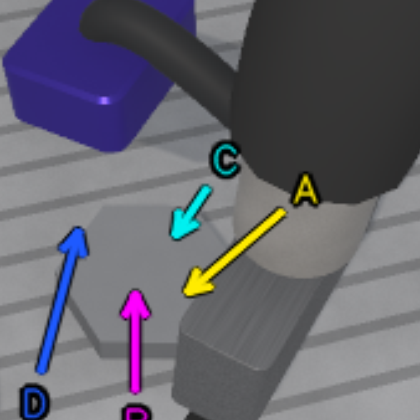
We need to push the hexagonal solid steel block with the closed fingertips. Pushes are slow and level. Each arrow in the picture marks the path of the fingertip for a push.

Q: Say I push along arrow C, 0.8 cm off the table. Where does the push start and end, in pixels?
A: From (206, 189) to (175, 234)

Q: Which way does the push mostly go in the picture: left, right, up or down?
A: down

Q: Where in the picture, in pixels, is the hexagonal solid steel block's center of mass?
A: (148, 280)

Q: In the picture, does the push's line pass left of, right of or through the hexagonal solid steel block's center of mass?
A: Through it

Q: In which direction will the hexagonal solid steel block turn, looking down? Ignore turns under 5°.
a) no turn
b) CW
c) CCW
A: a
